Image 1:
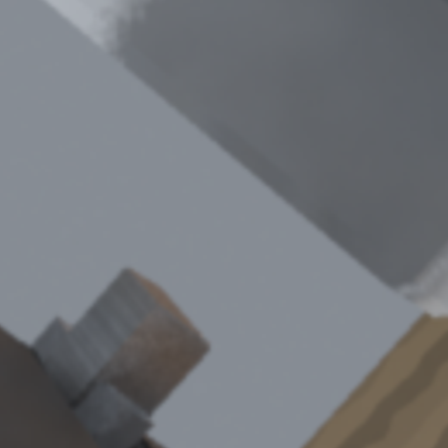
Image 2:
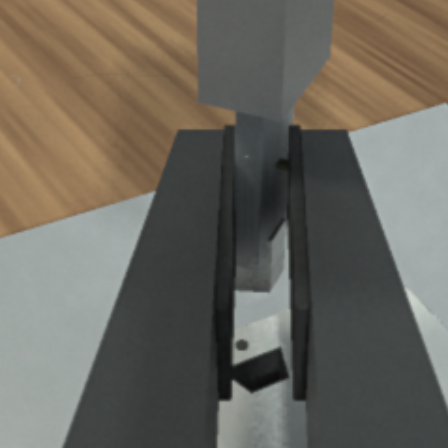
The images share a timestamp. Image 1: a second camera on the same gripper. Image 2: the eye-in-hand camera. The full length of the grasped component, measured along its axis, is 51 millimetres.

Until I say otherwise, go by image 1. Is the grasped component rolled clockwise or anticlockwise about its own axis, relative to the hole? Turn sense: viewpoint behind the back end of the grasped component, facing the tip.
anticlockwise
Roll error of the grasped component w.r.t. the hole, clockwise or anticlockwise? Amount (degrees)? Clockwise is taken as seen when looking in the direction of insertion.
anticlockwise, 39°
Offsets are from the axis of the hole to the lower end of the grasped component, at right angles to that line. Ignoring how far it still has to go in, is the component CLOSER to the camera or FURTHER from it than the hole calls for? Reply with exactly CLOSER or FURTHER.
FURTHER
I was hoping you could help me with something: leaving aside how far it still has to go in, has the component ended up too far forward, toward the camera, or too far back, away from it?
back
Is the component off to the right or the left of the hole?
It's off to the left.
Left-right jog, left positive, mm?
-2.6 mm
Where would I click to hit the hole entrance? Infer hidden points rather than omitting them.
(296, 203)
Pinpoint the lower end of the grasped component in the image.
(164, 300)
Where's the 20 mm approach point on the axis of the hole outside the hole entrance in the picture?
(101, 431)
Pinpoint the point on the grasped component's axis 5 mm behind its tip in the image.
(118, 352)
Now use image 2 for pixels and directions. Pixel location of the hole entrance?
(260, 371)
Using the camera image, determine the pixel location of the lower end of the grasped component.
(261, 277)
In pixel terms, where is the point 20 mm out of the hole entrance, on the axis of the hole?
(261, 269)
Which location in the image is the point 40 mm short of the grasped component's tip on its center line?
(268, 34)
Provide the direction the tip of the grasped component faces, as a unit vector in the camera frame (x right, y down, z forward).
[-0.02, 0.84, 0.55]
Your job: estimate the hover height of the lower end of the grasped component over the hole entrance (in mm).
11.1 mm
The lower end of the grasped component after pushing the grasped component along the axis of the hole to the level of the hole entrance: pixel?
(260, 332)
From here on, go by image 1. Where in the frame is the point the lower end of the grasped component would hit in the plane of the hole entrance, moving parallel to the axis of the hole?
(267, 178)
